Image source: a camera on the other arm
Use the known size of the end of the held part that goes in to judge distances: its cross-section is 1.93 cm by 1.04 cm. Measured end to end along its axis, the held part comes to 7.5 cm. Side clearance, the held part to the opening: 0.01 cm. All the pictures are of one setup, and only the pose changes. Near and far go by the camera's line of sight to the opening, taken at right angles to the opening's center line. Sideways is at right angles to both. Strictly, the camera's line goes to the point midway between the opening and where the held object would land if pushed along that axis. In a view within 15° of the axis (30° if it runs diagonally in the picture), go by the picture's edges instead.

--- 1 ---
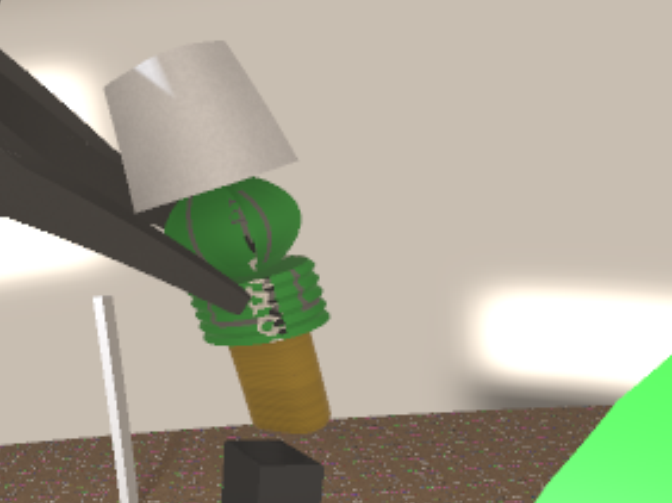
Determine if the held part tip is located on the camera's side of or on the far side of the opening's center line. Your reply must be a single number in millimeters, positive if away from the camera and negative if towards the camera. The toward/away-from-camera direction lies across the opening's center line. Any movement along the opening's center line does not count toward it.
8
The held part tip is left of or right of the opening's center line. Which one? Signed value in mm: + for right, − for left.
4
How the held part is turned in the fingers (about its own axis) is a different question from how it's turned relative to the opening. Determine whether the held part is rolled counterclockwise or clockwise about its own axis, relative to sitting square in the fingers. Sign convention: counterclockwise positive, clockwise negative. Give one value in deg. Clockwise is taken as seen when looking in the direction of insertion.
-26.1
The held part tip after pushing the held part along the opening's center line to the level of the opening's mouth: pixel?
(289, 444)

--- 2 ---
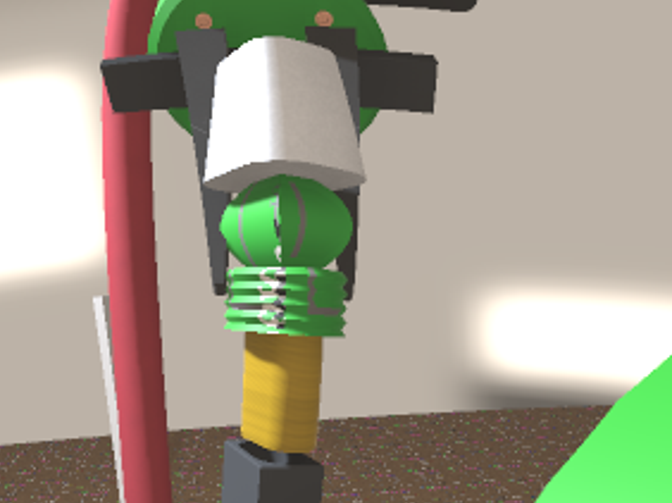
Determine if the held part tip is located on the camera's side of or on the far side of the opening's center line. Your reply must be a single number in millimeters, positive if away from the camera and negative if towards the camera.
-2
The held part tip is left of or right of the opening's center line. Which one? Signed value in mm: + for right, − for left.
1
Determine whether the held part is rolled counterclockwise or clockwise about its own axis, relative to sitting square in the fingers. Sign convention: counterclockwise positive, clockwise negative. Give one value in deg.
31.5
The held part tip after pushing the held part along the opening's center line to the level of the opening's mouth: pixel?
(276, 454)

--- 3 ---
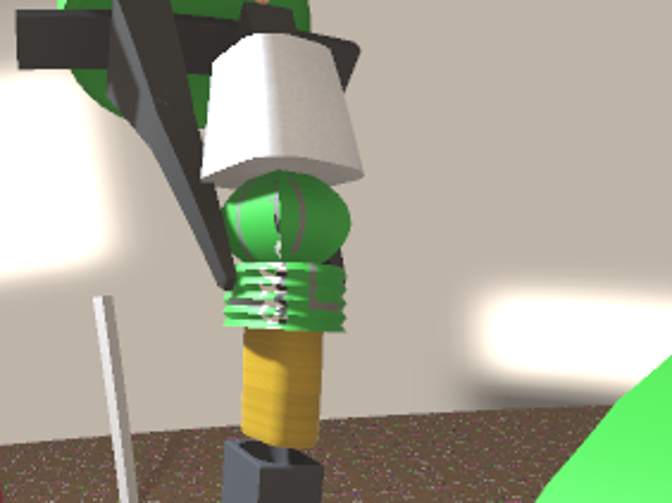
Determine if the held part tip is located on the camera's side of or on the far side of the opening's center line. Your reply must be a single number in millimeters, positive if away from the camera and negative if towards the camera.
-2
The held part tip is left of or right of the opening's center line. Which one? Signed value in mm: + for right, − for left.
1
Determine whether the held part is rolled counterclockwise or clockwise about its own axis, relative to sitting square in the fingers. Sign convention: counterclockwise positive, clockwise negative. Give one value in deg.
10.5
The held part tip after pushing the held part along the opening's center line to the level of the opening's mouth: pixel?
(277, 454)

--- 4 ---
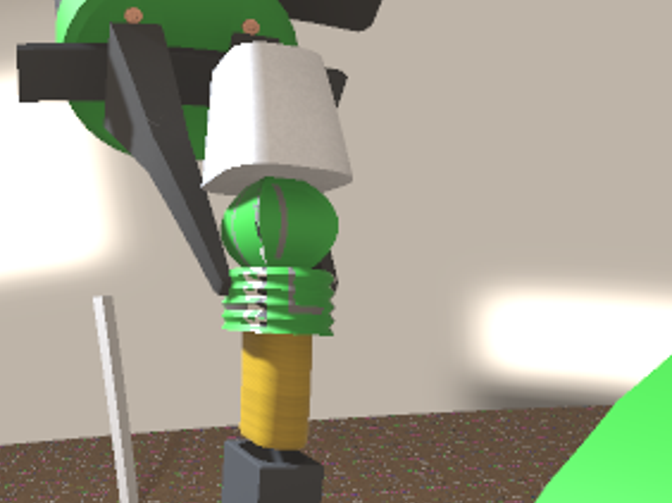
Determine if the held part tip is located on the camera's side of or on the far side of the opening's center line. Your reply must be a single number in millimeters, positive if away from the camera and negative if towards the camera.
0
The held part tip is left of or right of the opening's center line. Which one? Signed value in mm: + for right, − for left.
0
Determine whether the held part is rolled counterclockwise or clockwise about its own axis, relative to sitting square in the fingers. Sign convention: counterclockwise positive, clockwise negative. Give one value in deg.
0.0
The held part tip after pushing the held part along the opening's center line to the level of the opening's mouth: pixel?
(271, 451)

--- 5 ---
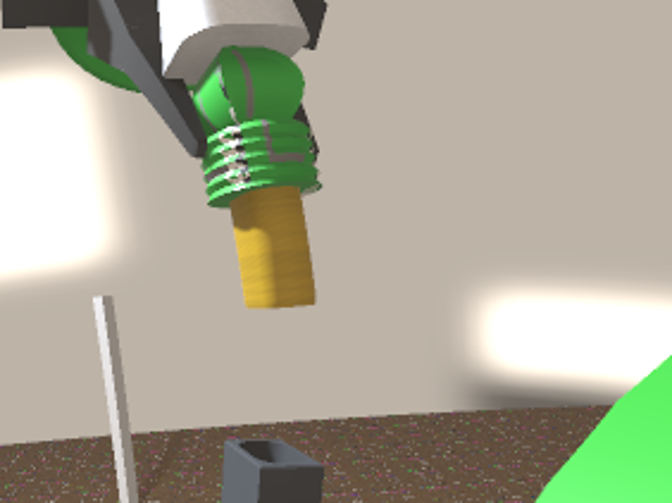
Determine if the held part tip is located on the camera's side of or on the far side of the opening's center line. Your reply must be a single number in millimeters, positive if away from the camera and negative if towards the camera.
-2
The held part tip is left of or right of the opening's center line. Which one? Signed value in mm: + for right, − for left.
1
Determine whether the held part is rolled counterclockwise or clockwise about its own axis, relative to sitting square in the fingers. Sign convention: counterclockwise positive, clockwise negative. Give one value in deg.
0.0
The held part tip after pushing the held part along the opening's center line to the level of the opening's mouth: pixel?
(274, 453)
